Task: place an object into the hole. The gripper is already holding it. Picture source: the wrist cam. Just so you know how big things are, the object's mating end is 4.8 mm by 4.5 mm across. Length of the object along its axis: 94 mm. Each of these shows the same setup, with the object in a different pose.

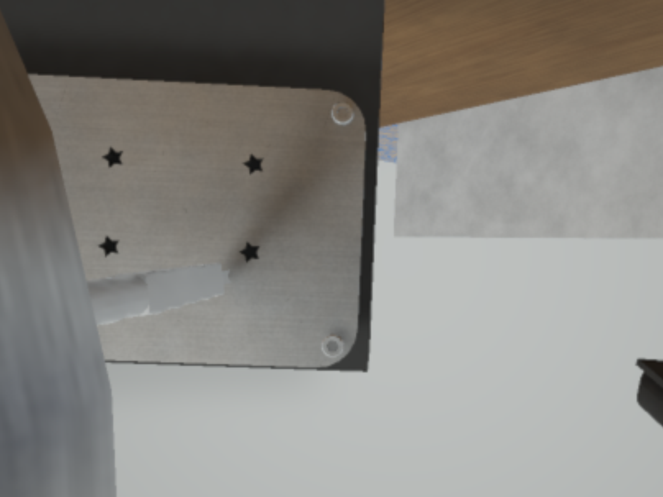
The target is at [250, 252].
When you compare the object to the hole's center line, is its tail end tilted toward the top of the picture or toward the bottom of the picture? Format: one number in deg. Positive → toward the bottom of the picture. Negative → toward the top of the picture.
1
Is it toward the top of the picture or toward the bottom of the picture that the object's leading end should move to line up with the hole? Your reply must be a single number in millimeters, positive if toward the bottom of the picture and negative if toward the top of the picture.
-5.8
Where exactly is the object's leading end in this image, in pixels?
[222, 277]
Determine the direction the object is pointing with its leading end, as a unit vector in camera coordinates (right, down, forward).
[0.02, -0.02, 1.00]
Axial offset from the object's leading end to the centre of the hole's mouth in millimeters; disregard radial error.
Unclear from nearly end-on: about 0 to 7 mm. A side view would settle it.

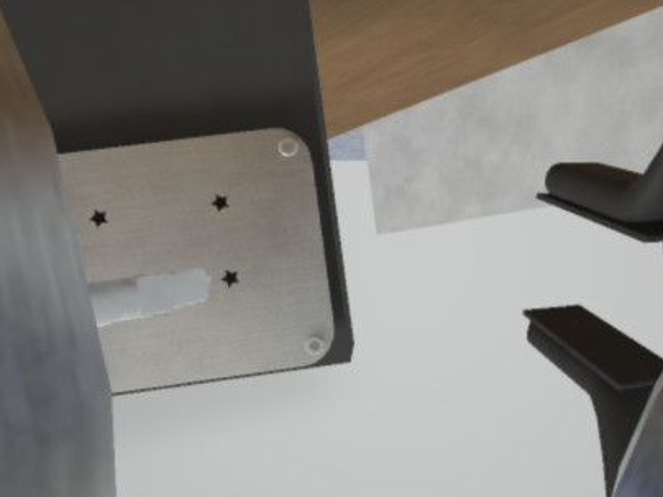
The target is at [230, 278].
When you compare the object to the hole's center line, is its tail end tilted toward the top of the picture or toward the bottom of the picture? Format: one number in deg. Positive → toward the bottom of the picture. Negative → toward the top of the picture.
0
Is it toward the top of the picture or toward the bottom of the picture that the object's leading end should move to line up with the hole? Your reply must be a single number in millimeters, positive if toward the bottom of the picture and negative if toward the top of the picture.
-0.1
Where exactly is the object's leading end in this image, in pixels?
[204, 283]
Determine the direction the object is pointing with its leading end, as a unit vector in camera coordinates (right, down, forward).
[-0.04, 0.00, 1.00]
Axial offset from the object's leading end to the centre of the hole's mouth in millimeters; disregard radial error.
Unclear from nearly end-on: about 12 to 29 mm. A side view would settle it.

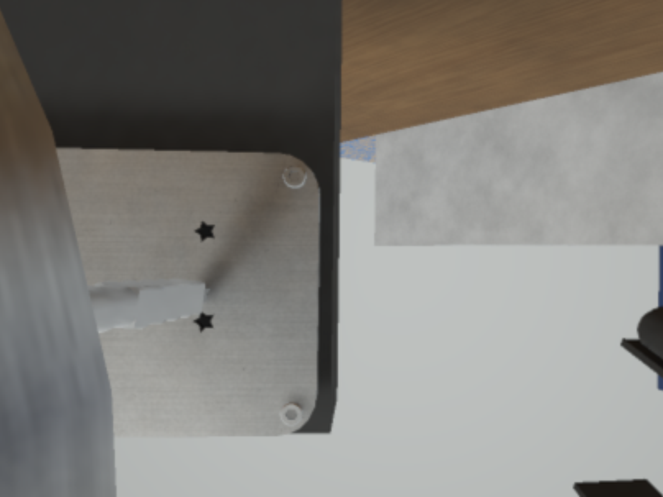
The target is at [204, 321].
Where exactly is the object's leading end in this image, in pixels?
[200, 294]
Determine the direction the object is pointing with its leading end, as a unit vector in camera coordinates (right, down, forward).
[-0.06, 0.03, 1.00]
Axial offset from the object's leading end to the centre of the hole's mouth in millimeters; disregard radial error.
0.2 mm

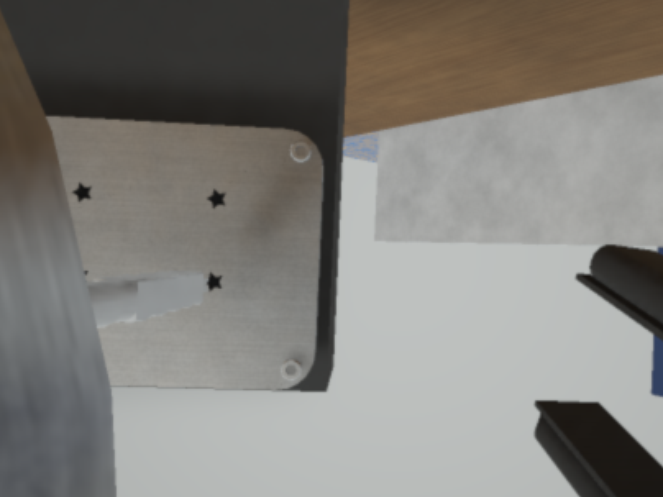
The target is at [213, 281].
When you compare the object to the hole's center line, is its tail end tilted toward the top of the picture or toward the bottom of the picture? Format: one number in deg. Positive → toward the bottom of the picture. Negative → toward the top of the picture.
0
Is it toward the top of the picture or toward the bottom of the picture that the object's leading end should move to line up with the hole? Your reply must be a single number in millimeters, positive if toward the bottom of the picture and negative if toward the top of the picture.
0.0
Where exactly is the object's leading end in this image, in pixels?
[200, 284]
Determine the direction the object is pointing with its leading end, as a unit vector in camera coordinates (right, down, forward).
[-0.06, 0.00, 1.00]
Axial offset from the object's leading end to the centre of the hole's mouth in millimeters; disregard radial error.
Unclear from nearly end-on: about 0 to 16 mm. A side view would settle it.

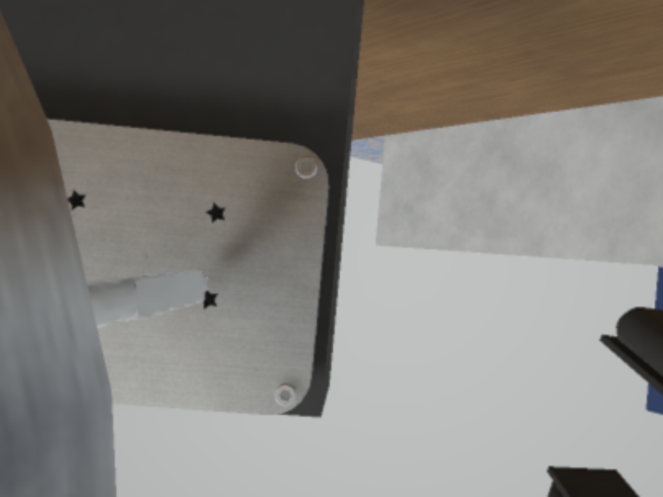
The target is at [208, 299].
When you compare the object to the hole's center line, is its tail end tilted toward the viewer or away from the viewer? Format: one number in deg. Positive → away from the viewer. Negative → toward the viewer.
0
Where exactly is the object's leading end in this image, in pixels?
[200, 284]
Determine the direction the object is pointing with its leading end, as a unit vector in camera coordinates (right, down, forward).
[-0.06, 0.00, 1.00]
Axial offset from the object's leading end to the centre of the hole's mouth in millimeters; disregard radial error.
5.3 mm

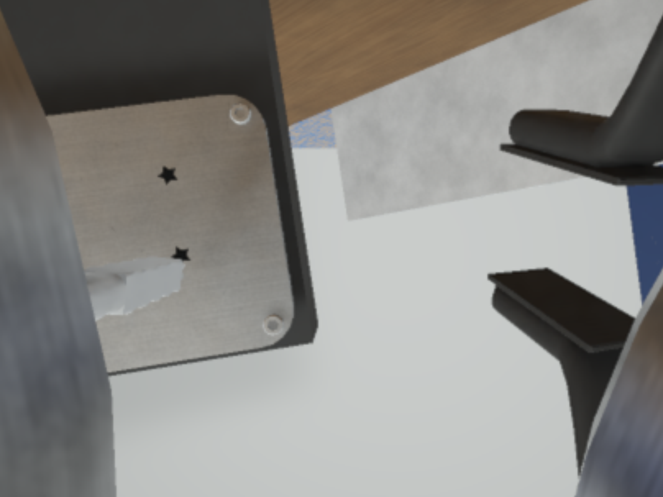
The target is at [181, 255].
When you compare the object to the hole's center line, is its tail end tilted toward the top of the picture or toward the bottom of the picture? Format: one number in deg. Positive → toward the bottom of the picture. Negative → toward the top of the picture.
1
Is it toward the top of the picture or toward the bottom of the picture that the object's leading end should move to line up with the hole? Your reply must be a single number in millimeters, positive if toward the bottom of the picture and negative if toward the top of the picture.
-3.0
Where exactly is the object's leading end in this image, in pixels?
[176, 270]
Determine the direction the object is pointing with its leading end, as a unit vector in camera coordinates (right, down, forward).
[-0.14, -0.05, 0.99]
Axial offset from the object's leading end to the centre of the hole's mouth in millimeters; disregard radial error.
15.6 mm

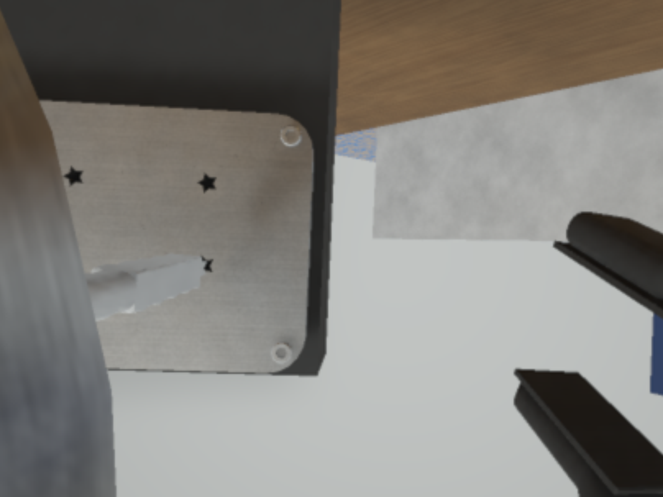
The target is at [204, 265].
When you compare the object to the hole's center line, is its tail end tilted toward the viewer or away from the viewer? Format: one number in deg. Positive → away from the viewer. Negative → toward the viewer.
0
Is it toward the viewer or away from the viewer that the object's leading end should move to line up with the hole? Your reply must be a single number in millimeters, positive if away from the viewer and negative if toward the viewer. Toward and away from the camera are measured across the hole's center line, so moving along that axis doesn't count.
2.0
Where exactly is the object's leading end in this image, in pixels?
[197, 266]
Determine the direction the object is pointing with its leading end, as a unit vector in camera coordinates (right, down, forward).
[-0.07, -0.06, 1.00]
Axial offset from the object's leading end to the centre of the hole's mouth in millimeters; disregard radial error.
12.7 mm

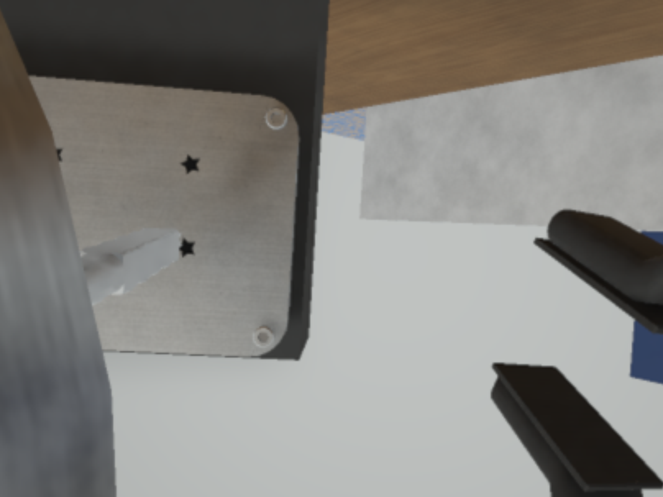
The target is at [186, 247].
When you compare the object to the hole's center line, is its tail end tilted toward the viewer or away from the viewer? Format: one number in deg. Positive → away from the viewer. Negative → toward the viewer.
-3
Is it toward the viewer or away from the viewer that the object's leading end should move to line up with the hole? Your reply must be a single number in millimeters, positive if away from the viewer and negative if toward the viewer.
0.7
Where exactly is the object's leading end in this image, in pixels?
[172, 238]
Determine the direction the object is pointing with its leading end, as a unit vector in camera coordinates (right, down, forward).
[-0.14, -0.14, 0.98]
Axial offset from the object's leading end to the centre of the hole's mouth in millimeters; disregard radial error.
12.5 mm
